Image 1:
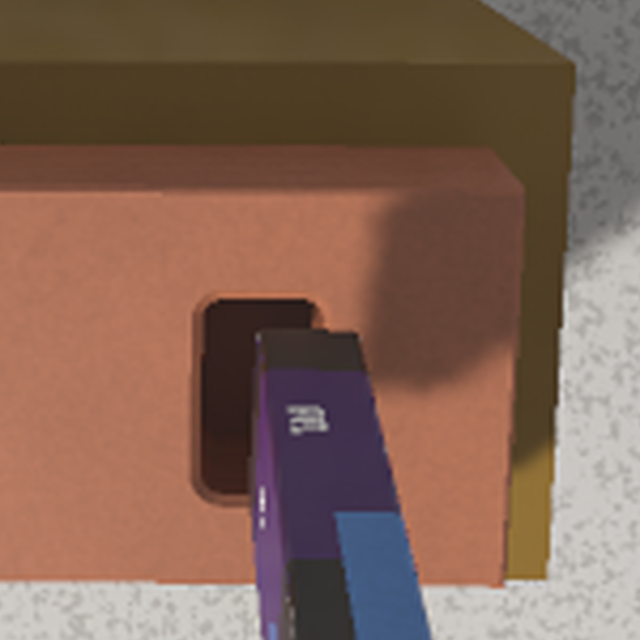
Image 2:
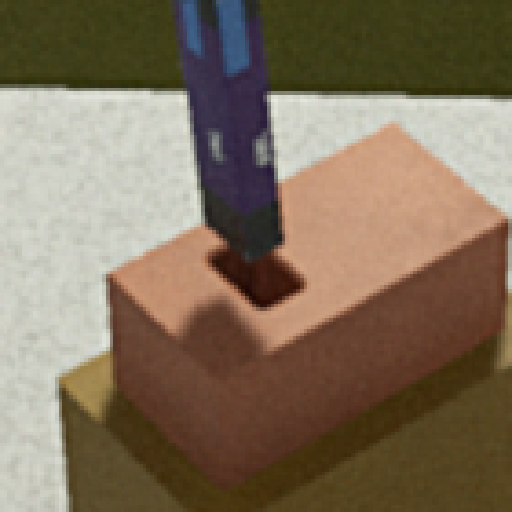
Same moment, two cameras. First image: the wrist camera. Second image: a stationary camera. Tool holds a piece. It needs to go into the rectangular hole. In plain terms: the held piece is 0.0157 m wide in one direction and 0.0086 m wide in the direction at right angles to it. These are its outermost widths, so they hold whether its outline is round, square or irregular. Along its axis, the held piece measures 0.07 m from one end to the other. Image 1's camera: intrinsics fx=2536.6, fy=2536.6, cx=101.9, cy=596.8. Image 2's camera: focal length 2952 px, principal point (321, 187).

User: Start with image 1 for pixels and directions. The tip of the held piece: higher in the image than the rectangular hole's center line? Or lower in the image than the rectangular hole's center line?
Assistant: higher
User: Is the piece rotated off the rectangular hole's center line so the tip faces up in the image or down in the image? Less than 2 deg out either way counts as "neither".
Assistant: up
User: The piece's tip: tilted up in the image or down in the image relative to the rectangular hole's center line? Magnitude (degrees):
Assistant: 6 deg up
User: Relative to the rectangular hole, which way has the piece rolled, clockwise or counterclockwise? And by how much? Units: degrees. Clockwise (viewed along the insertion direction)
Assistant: 1 deg clockwise
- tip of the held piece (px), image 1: (303, 417)
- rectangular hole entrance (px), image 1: (261, 399)
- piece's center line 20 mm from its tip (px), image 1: (316, 501)
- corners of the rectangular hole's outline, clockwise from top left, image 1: (202, 299), (324, 300), (319, 497), (199, 496)
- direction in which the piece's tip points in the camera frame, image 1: [0.02, -0.38, 0.92]
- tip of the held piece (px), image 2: (244, 234)
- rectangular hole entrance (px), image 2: (255, 271)
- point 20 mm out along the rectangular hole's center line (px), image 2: (253, 193)
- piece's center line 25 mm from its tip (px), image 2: (231, 127)
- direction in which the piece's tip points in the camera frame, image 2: [0.08, 0.77, 0.63]
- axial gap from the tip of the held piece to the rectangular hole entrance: 12.4 mm
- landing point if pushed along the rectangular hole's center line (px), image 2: (245, 282)
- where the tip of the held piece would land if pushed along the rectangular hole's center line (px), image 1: (298, 386)
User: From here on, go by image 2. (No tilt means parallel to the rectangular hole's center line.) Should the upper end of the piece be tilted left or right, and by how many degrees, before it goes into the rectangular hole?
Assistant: Right, 4 degrees
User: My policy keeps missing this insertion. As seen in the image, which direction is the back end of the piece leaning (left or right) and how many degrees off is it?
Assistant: Left, 4 degrees
